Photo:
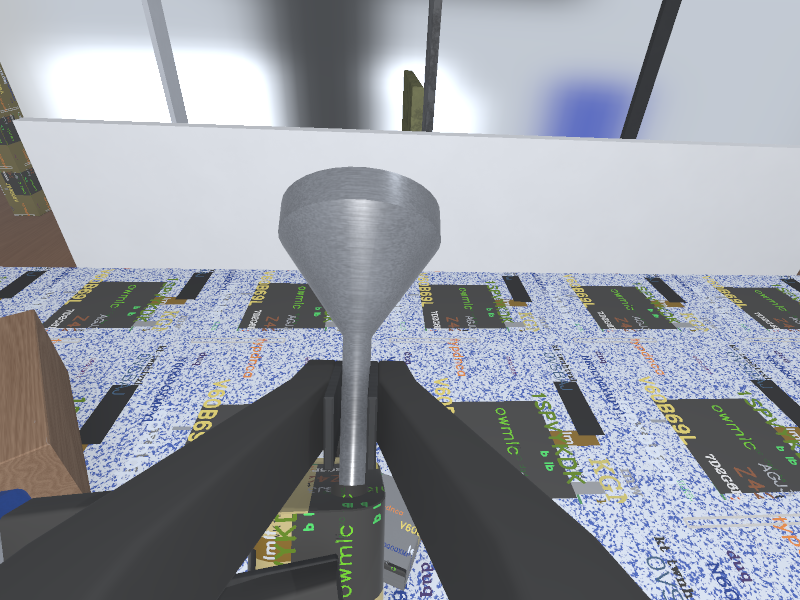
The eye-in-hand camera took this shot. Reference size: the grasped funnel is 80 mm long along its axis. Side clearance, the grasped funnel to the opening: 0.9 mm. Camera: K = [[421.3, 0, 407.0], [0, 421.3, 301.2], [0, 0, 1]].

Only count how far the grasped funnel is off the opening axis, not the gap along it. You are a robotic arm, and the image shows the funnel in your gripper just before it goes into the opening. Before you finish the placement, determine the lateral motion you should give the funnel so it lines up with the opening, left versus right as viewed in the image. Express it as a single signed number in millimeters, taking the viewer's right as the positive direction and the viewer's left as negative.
-0.6 mm

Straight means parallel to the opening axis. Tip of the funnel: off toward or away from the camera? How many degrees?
Toward, 18°

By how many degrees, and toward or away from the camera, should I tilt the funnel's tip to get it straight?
18 degrees, away from the camera.

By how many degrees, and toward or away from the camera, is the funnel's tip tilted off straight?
18 degrees, toward the camera.
